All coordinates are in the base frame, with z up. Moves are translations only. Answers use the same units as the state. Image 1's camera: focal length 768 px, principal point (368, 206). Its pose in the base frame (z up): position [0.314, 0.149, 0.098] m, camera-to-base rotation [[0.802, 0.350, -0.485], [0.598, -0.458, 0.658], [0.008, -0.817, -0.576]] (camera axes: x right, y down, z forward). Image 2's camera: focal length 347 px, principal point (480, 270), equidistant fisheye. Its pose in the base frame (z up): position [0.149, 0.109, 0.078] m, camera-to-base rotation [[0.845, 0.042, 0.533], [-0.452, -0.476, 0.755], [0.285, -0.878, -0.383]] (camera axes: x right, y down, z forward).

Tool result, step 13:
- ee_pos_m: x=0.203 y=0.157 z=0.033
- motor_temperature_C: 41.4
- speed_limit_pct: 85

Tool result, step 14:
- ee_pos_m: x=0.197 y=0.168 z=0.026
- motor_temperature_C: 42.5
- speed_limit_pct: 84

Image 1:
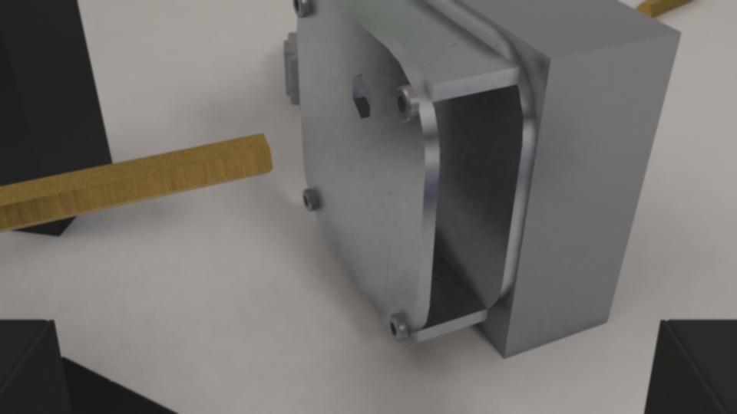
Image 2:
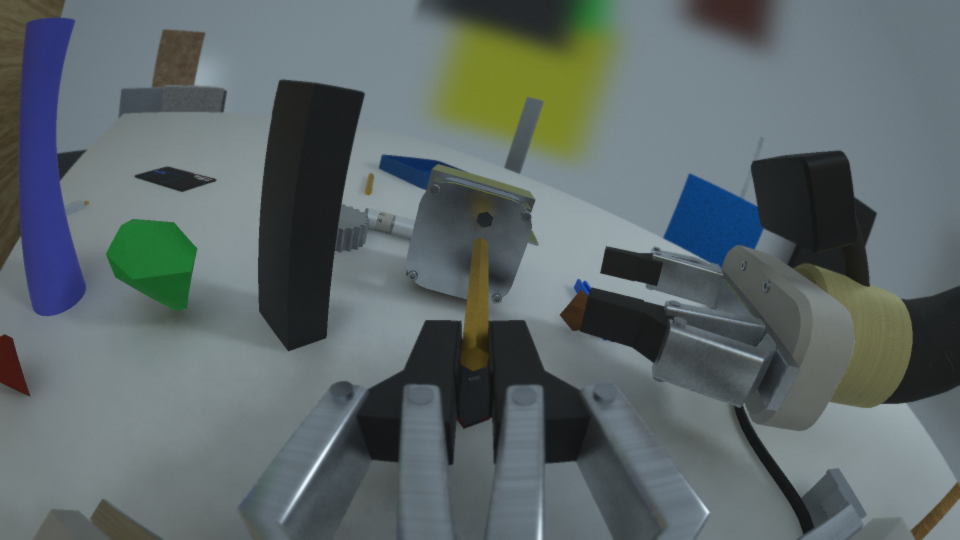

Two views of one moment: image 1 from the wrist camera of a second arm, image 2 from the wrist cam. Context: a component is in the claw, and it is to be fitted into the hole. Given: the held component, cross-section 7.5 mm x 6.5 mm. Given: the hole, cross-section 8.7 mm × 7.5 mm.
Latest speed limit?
84%
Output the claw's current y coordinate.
0.168
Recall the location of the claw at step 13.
x=0.203 y=0.157 z=0.033
